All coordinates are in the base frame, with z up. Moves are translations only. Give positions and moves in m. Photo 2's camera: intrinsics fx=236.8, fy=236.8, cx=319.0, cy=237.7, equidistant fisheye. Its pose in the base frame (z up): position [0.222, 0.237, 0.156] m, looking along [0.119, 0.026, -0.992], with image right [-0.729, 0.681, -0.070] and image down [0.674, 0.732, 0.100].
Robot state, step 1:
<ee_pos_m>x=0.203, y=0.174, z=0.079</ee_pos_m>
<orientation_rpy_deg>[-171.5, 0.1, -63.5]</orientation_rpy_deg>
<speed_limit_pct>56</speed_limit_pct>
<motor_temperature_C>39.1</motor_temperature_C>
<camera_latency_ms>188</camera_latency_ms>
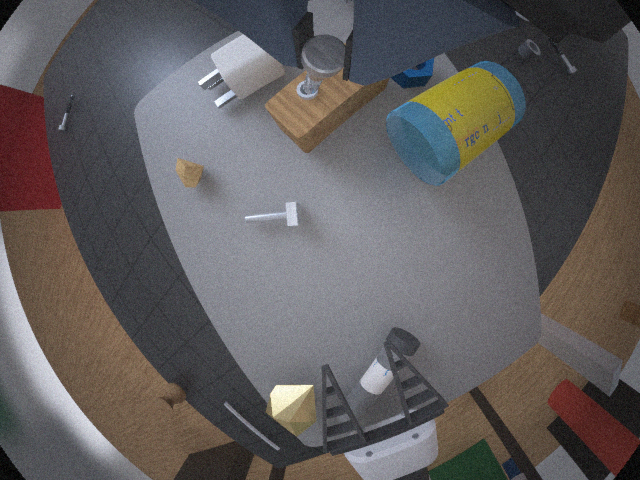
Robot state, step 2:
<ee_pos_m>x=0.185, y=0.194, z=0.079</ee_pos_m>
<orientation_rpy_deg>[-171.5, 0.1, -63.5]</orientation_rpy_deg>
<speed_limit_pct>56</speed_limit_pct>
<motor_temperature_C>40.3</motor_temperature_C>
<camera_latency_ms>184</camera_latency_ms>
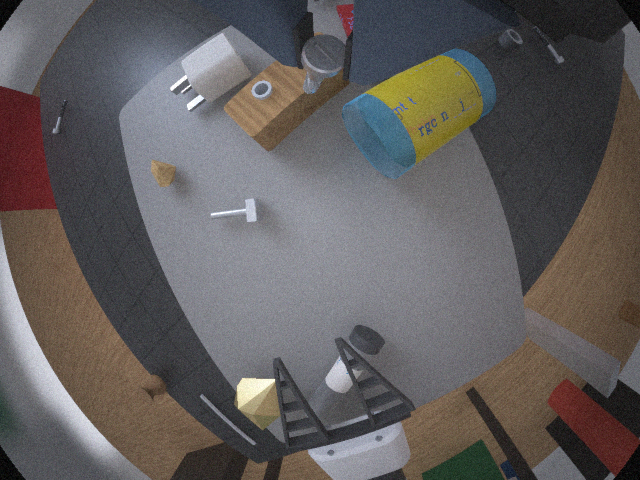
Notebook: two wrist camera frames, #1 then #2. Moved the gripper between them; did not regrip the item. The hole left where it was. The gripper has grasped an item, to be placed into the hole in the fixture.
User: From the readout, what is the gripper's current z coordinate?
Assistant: 0.079 m
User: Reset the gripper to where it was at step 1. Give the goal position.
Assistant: x=0.203, y=0.174, z=0.079
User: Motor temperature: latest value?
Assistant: 40.3 C
